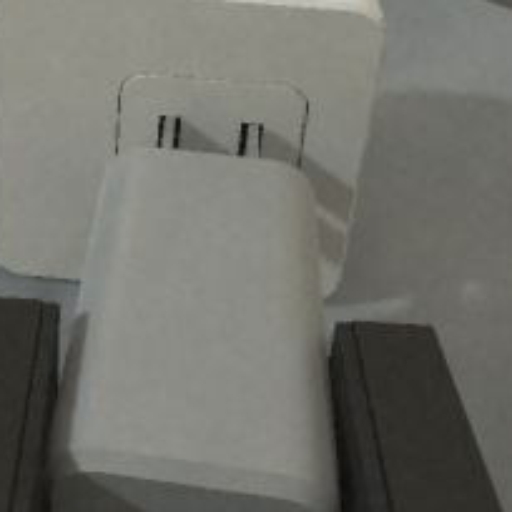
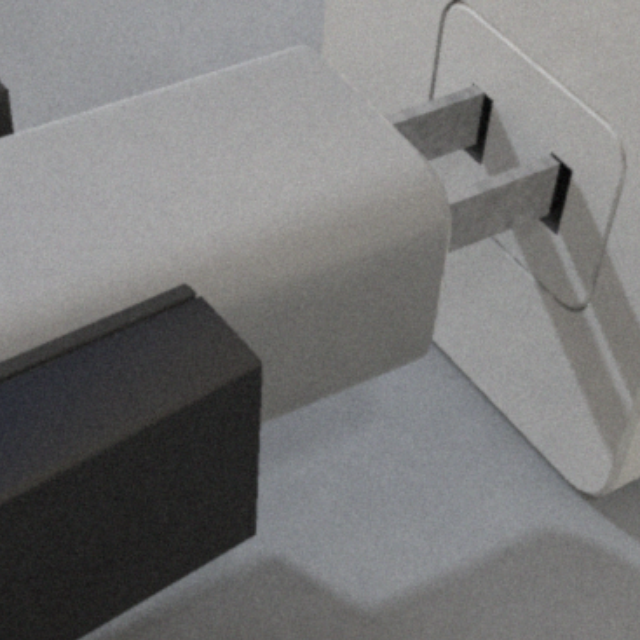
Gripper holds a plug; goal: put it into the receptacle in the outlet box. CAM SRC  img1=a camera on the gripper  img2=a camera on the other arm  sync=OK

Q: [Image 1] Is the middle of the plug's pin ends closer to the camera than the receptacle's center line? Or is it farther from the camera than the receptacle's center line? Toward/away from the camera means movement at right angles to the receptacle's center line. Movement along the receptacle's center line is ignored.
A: closer
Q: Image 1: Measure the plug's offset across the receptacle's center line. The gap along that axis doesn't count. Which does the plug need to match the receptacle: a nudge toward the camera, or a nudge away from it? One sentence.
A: It needs a nudge away from the camera.
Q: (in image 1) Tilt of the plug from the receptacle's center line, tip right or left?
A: right
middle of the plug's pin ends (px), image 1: (210, 134)
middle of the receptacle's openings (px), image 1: (209, 140)
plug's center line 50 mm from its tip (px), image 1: (191, 427)
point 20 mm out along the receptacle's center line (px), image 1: (208, 233)
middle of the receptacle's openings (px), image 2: (514, 159)
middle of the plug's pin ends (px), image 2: (514, 148)
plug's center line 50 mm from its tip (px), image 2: (62, 312)
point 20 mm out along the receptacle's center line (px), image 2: (353, 223)
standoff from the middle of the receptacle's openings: 0.4 mm
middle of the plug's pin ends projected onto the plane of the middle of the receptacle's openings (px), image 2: (517, 147)
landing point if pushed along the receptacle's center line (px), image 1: (210, 133)
